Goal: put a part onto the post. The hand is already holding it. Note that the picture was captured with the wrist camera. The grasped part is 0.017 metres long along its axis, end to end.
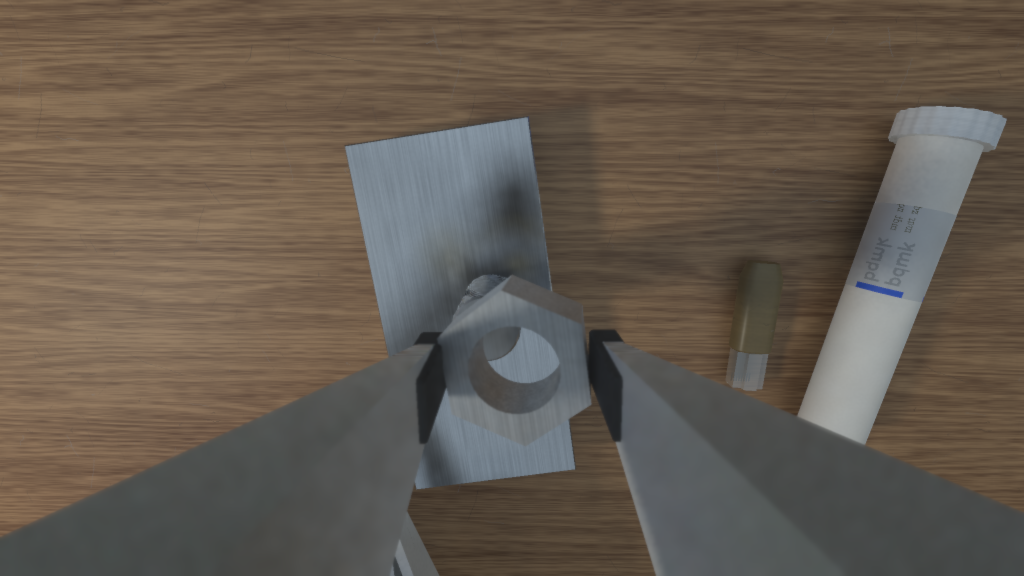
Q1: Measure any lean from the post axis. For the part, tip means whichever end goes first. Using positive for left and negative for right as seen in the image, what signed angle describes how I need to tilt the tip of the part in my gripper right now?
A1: 8°

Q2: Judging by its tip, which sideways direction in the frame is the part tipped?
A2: Right

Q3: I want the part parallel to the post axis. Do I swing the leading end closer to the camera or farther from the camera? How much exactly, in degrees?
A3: Farther, 2°

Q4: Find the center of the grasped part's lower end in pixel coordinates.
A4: (523, 345)

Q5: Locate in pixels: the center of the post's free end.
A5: (486, 329)

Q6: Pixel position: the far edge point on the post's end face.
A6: (483, 359)

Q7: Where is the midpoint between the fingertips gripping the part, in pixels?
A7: (518, 355)

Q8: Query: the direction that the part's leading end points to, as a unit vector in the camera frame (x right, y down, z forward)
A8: [0.15, -0.23, 0.96]

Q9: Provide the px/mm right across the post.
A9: 3.6

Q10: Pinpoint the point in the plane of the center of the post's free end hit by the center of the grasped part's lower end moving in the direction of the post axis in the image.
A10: (522, 330)

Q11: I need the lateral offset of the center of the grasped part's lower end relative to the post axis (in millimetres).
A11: 10 mm
